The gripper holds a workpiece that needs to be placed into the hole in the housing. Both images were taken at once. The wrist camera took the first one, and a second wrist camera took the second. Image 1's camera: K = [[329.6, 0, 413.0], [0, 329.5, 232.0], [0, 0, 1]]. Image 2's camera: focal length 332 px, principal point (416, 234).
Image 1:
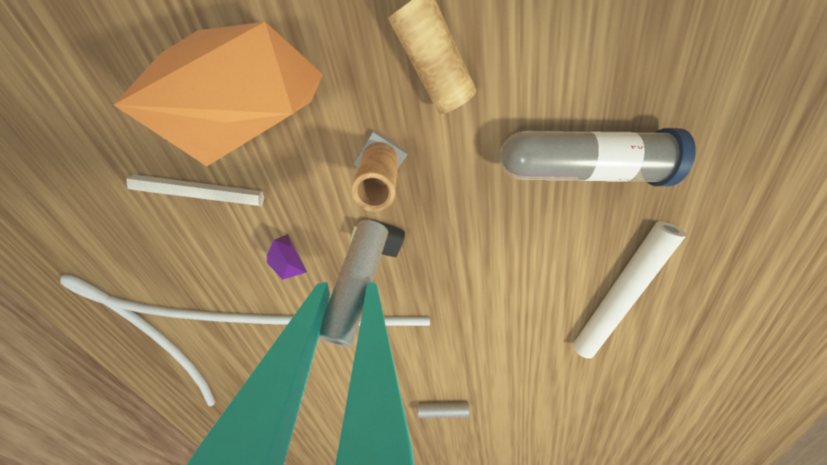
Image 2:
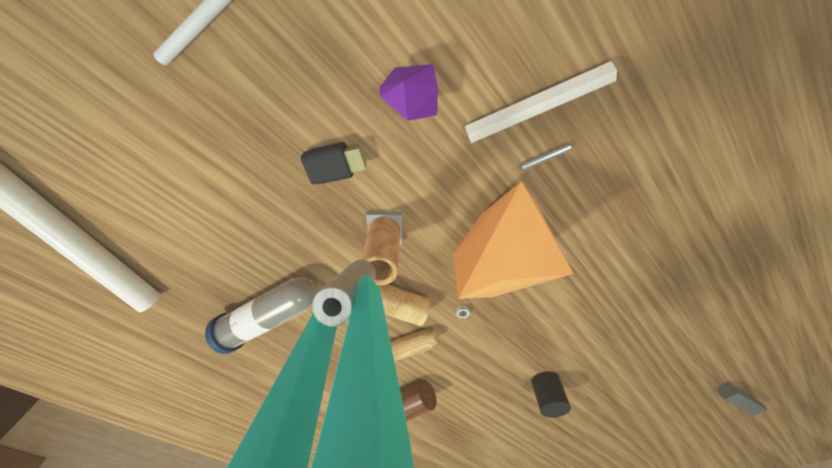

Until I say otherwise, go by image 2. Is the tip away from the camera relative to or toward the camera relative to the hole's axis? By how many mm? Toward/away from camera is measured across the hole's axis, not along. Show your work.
Image 2: tip at (361, 273), hole at (378, 271)
Image 1: tip at (373, 228), hole at (372, 193)
Let g be the gap along the axis, d the offset away from image 2's camera, and s the offset to the right in image 2
s ≈ -8.8 mm
In image 2 it looks 2.0 mm out along the axis: 0.66 g + 0.75 d + 0.03 s = 2.0
In image 1 it looks 16.0 mm out along the axis: 0.48 g - 0.76 d - 0.44 s = 16.0
Solving: g = 12.6 mm, d = -8.0 mm
Final answer: Toward, 8.0 mm
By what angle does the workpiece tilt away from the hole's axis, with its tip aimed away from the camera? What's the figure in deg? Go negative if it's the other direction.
+28
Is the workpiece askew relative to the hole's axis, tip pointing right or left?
Right
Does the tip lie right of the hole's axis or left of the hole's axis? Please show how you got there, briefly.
Tip at (361, 273), hole at (378, 271)
Gap along the axis ≈ 12.5 mm
Pushed straight in, it lands at (364, 258)
Its miss has a component of 16.2 px left
Scale that way ≈ 1.85 px/mm
Offset = 16.2 / 1.85 = 8.8 mm
Final answer: Left
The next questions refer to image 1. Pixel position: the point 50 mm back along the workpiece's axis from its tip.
(335, 335)
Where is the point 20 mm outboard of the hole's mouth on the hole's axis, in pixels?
(368, 215)
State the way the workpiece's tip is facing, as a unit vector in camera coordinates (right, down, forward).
[0.23, -0.84, 0.49]
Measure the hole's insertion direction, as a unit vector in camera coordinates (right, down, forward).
[0.00, -0.57, 0.82]
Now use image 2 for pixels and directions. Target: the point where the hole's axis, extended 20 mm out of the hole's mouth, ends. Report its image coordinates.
(375, 297)
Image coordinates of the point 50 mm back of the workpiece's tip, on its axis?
(333, 305)
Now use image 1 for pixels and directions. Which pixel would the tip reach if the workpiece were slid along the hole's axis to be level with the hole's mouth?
(375, 214)
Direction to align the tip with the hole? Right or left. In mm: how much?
Left, 3.3 mm
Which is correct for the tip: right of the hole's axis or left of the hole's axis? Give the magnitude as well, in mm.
Right, 3.3 mm
